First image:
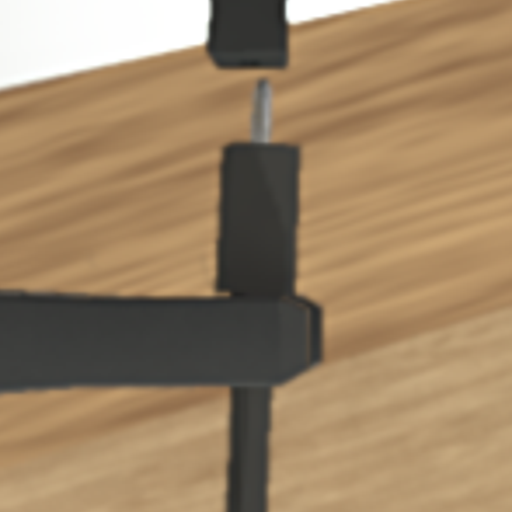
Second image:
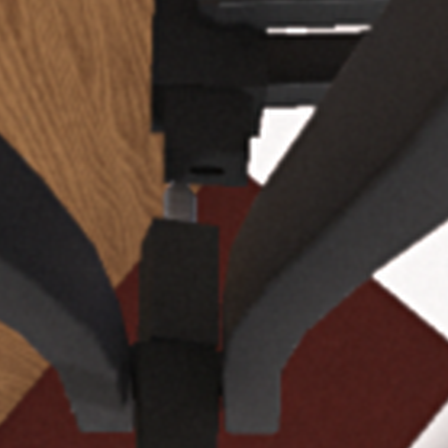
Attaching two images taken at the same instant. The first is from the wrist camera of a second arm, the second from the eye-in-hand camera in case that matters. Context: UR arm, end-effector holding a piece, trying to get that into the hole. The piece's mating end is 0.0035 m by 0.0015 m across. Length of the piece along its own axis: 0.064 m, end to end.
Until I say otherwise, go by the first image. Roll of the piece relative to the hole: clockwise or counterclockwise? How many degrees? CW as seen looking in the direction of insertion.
Clockwise, 13.3 degrees
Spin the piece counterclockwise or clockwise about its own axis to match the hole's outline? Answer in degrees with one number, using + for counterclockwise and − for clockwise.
13.3
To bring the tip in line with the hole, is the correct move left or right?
Left
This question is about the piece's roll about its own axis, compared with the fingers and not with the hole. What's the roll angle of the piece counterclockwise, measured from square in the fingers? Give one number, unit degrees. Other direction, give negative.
-17.7
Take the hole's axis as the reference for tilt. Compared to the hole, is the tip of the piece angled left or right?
Right.
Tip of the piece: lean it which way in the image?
Left
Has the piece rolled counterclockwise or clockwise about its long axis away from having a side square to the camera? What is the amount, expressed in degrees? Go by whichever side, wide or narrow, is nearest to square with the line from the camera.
Can't tell exactly from this view: probably between 18.0 degrees clockwise and 25.0 degrees counterclockwise. I'd look again from closer, or from another side.
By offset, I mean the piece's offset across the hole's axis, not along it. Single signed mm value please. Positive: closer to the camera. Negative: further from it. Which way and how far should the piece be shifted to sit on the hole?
2.6
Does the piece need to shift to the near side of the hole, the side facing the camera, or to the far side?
near
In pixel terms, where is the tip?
(262, 79)
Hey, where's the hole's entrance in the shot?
(249, 63)
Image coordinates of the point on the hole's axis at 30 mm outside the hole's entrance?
(249, 411)
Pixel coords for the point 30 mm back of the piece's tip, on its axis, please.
(249, 422)
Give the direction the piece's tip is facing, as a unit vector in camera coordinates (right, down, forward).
[0.03, -0.97, 0.25]
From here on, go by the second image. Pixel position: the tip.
(180, 184)
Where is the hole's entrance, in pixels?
(206, 170)
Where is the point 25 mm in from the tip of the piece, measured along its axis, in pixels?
(177, 406)
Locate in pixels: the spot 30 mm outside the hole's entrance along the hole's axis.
(201, 444)
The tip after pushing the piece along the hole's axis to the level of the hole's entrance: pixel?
(180, 175)
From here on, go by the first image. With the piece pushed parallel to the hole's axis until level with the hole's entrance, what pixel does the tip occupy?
(262, 67)
